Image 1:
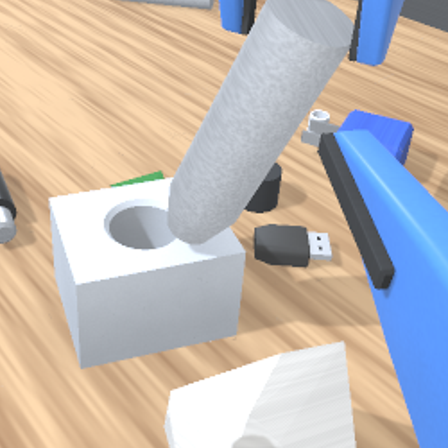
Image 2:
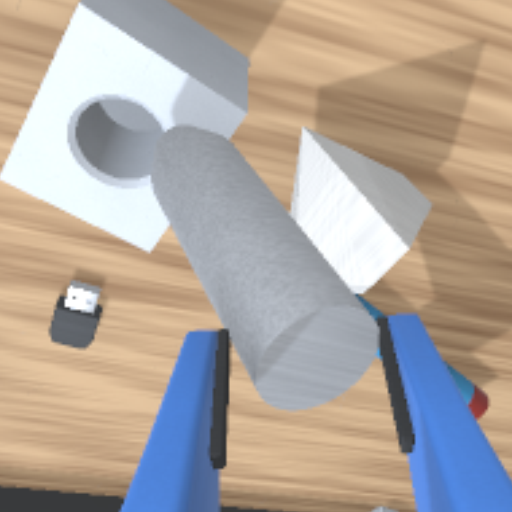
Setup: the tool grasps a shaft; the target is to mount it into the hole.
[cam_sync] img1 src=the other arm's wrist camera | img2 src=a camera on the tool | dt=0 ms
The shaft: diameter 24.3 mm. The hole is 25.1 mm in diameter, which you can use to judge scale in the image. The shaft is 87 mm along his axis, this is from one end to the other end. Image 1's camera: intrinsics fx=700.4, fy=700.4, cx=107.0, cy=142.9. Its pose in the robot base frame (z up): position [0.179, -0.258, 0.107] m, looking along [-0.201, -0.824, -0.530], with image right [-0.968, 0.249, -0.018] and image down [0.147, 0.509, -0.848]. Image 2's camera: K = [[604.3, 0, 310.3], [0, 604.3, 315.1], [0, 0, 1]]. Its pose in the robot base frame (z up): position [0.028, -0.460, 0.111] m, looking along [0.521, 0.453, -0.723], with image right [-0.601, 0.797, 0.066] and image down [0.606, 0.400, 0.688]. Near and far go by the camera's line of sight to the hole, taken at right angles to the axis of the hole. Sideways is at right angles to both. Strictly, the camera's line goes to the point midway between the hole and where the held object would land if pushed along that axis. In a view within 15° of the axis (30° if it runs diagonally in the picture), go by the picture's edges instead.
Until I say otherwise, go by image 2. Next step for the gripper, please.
Swing the shaft's back end 19° left and 10° away from the camera, pivoting on its tip. Move the shaft 16.4 mm left and 7.5 mm away from the camera. Then slide it straight in.
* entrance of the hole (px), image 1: (144, 222)
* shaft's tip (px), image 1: (188, 225)
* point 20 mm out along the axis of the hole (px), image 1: (144, 176)
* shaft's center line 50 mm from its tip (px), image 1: (251, 120)
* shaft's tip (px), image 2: (182, 152)
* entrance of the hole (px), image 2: (120, 144)
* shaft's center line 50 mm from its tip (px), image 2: (246, 249)
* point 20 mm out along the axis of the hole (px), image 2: (108, 181)
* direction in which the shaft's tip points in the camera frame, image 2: [-0.42, -0.61, 0.67]
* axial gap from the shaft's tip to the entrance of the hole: 7.0 mm
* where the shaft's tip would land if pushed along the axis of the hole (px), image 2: (184, 140)
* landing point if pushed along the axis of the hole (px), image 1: (188, 241)
